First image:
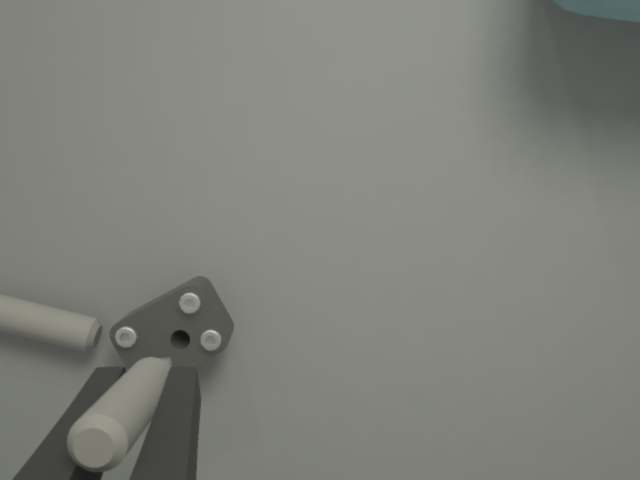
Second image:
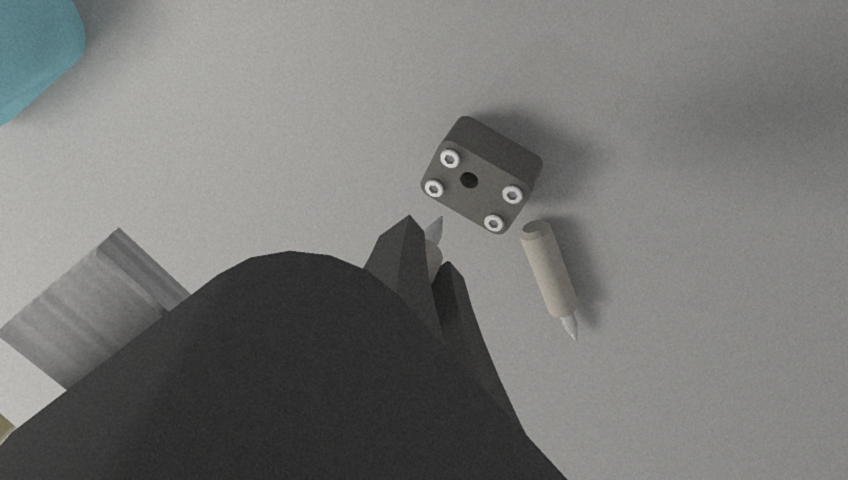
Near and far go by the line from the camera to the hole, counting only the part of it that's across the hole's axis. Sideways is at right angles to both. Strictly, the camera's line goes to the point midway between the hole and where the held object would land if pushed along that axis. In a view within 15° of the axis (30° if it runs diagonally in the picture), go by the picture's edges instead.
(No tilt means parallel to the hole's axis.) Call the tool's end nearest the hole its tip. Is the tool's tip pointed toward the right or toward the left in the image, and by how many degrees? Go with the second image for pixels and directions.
Toward the left, 3°
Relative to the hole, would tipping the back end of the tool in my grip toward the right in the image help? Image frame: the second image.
No
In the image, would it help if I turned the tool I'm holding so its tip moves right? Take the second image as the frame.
Yes
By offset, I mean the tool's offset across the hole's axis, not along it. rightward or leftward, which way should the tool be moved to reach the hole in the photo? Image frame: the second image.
rightward
